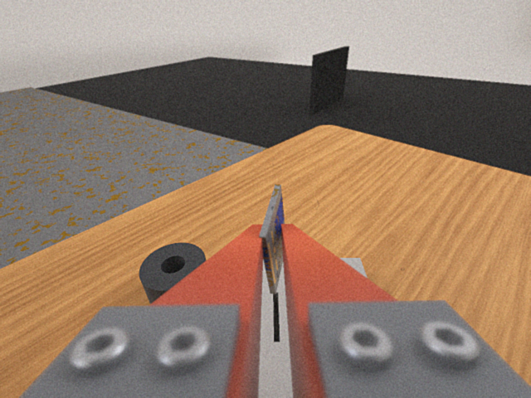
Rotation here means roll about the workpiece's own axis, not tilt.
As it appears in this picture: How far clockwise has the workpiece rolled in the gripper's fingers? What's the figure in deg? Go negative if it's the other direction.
12.6
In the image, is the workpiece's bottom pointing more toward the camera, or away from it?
away
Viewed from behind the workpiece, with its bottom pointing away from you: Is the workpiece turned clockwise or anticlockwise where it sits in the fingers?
clockwise
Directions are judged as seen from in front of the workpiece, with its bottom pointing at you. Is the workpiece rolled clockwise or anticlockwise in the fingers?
anticlockwise
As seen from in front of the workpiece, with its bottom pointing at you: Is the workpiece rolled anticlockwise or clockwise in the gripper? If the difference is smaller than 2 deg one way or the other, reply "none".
anticlockwise
